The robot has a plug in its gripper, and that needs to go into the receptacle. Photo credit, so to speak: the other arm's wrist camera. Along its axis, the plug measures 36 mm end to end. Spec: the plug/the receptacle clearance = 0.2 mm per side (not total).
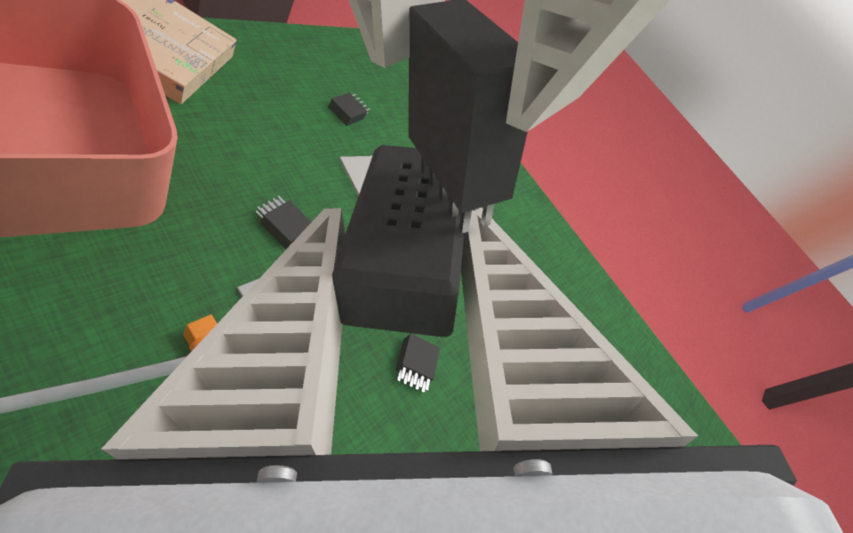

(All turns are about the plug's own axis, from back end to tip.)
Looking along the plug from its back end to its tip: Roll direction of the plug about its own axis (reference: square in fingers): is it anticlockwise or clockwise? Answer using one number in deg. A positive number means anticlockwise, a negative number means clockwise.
-24
